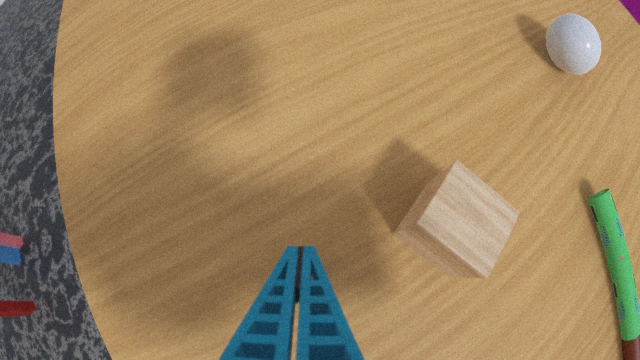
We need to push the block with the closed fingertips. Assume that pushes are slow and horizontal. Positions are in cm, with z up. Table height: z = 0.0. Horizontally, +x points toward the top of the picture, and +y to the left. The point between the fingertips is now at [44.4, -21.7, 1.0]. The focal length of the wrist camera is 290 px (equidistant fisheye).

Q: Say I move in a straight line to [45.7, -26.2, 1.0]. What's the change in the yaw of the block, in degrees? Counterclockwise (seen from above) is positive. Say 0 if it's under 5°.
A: -10

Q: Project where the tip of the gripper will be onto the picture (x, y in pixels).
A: [415, 218]

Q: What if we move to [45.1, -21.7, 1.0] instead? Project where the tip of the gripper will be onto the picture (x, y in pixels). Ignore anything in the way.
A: [301, 234]
